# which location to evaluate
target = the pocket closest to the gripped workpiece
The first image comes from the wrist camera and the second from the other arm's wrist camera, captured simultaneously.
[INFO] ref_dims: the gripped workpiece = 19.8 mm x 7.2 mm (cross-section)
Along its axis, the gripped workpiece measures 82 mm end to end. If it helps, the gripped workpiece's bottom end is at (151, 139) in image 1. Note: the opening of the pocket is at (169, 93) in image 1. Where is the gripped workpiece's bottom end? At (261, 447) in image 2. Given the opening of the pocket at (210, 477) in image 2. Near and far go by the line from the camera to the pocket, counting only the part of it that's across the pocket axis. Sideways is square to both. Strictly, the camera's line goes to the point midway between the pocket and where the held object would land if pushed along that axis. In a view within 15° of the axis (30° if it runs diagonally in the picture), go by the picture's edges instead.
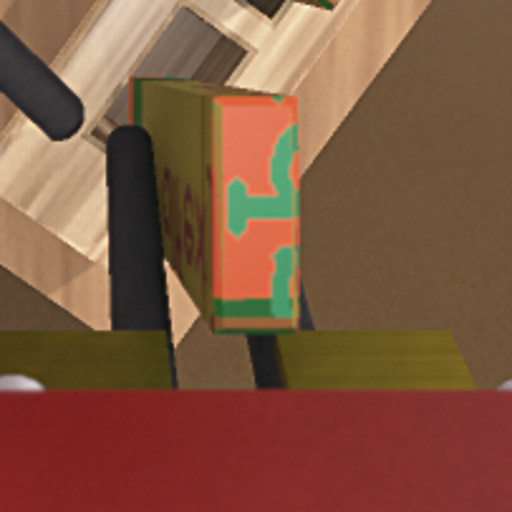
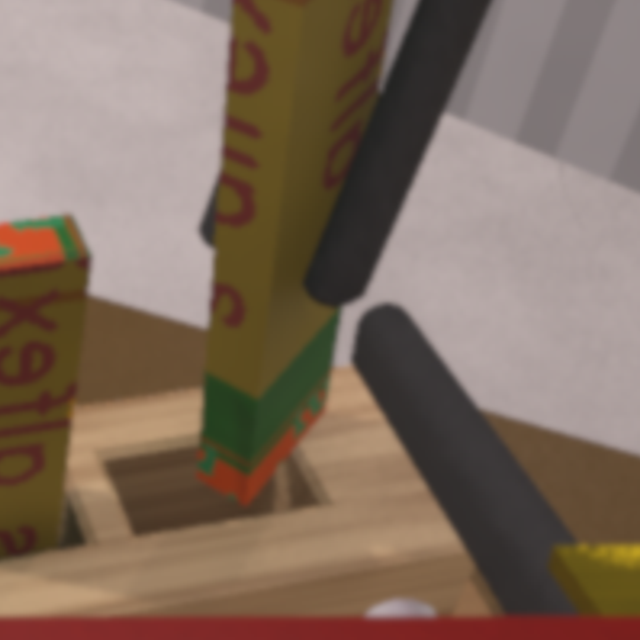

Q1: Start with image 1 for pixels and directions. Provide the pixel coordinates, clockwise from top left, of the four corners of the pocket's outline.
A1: (183, 4), (249, 52), (155, 181), (89, 134)

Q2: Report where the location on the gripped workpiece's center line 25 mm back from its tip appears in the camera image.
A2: (171, 154)

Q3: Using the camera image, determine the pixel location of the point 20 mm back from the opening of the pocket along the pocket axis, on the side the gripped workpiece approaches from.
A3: (180, 112)

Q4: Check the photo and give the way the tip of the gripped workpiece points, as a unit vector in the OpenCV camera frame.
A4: [-0.05, 0.02, 1.00]

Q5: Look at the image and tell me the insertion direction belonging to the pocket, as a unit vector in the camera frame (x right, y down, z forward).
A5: [0.00, -0.08, 1.00]

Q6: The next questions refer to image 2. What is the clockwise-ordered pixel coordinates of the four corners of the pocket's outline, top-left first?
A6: (102, 454), (280, 426), (323, 500), (135, 532)

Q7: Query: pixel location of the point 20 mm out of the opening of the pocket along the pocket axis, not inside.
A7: (235, 370)

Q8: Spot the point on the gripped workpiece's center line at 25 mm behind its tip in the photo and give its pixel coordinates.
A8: (277, 315)

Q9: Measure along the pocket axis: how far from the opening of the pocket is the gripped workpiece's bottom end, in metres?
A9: 0.0023 m

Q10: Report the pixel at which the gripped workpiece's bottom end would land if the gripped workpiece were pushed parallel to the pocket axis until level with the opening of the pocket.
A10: (258, 458)

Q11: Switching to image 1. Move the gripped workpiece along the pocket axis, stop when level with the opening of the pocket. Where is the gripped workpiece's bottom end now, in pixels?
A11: (150, 137)

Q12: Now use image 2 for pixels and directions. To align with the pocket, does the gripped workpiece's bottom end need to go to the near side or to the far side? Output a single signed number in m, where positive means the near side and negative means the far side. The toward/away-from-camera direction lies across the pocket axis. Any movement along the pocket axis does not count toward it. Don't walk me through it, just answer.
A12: +0.0054

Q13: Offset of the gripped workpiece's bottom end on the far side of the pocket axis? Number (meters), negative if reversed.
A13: +0.0054

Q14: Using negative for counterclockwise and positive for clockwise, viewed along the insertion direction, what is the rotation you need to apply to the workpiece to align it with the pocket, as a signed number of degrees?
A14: +36°

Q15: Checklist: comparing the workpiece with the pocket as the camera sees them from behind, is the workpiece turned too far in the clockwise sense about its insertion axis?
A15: No

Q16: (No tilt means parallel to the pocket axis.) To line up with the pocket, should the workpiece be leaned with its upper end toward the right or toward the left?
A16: Its upper end should be leaned toward the right.

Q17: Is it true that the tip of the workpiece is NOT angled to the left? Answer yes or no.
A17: yes

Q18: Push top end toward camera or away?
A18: away

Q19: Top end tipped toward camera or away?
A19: toward

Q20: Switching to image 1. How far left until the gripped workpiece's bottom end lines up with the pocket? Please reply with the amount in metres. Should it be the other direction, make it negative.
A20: -0.0030

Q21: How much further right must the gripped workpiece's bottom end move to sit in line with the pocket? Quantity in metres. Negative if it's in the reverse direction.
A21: +0.0030
